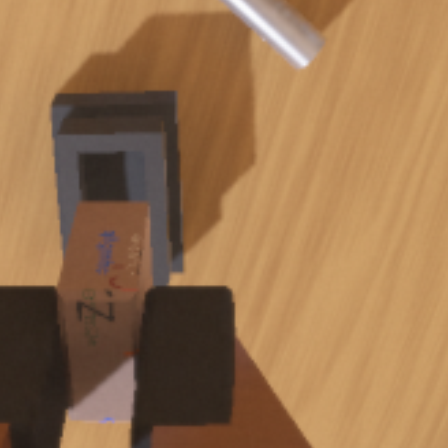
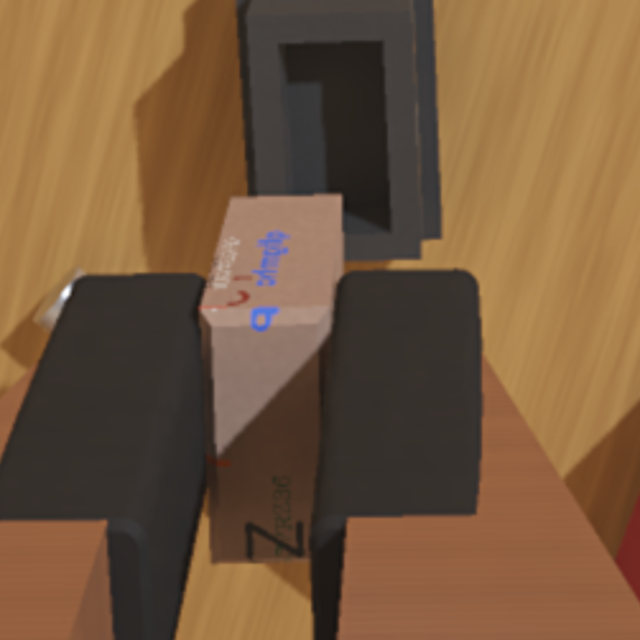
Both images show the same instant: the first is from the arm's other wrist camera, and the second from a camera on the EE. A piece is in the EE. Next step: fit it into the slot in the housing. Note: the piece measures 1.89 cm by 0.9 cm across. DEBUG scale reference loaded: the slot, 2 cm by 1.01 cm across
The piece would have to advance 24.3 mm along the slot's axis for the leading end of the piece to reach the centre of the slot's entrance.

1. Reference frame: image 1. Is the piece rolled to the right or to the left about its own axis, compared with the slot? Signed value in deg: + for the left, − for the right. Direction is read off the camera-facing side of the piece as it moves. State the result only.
-1
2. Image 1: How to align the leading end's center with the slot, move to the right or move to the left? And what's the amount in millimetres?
1.7 mm left
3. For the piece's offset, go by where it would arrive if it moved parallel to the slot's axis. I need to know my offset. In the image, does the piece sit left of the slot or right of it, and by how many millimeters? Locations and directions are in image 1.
Right of it, 1.7 mm
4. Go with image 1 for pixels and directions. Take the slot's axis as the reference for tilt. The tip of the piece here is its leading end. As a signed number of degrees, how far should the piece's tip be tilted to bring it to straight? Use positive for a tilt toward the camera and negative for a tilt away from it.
-5°
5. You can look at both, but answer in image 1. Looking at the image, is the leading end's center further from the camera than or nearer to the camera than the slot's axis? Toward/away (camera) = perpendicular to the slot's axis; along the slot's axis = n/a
nearer
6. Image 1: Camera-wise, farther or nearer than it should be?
Nearer
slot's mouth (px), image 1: [114, 212]
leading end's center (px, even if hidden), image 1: [117, 262]
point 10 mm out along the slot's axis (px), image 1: [109, 240]
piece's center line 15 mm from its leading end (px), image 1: [107, 326]
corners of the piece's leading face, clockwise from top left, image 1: [86, 205], [142, 204], [148, 315], [94, 315]
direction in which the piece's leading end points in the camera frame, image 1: [0.03, -0.26, 0.96]
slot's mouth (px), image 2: [335, 139]
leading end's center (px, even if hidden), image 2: [290, 301]
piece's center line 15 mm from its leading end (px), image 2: [276, 390]
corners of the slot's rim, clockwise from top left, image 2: [277, 43], [383, 40], [391, 233], [288, 236]
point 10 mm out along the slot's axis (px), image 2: [329, 184]
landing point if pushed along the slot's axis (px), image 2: [310, 174]
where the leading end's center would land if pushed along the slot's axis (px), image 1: [129, 190]
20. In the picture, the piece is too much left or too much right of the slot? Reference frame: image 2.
Too much left
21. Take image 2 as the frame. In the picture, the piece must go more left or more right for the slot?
More right
